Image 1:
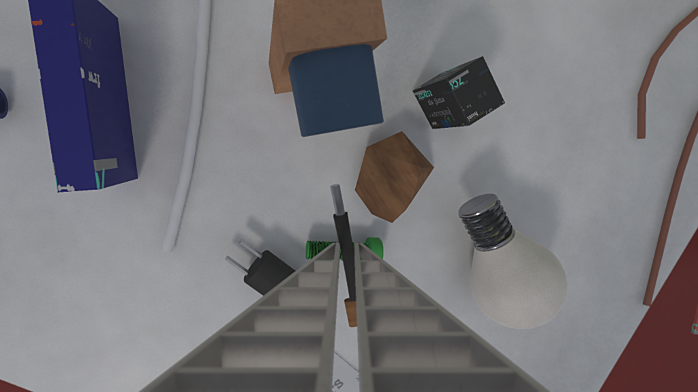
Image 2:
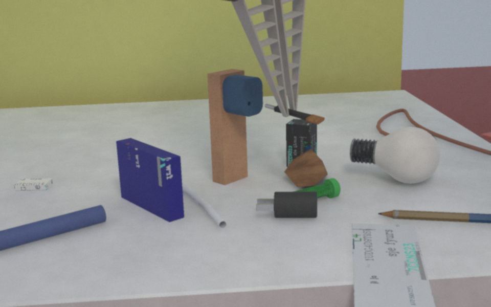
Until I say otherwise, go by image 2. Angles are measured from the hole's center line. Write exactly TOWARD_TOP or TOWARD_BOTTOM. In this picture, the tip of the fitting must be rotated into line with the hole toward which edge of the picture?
TOWARD_BOTTOM

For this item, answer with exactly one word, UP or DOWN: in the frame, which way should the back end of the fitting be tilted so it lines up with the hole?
UP

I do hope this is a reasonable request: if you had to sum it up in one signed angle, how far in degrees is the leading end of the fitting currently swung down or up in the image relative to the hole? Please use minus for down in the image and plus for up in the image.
+5°

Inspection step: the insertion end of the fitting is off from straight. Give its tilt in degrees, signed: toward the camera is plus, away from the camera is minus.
3°

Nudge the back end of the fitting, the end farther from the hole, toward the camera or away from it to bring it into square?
Toward the camera

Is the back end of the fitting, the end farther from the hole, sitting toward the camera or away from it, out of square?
Away from it
